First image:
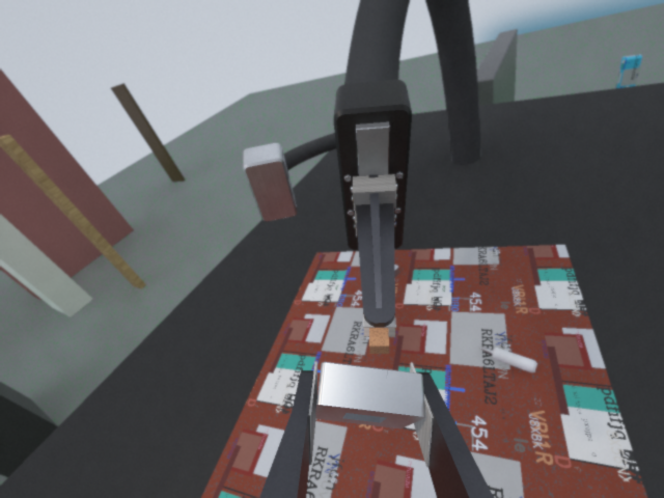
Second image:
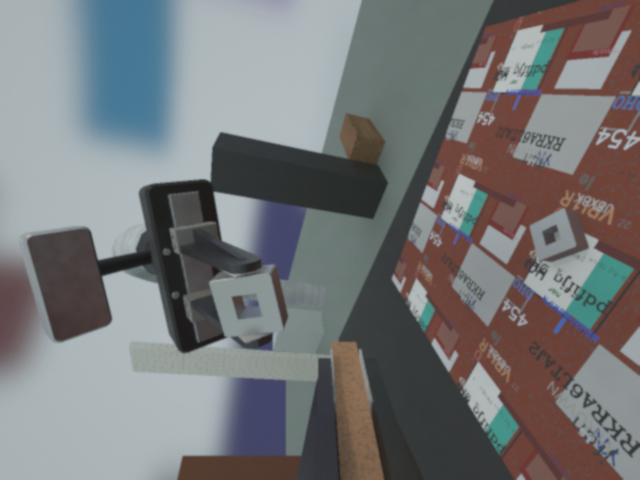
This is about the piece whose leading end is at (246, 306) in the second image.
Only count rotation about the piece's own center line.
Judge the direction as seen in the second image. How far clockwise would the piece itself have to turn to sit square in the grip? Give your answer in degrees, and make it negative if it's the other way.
+4
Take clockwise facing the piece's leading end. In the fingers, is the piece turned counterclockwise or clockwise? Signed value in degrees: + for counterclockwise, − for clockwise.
+4
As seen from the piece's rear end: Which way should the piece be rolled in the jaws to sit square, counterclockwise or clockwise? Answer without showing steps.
counterclockwise
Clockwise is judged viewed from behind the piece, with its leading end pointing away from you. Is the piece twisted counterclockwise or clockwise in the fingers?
clockwise
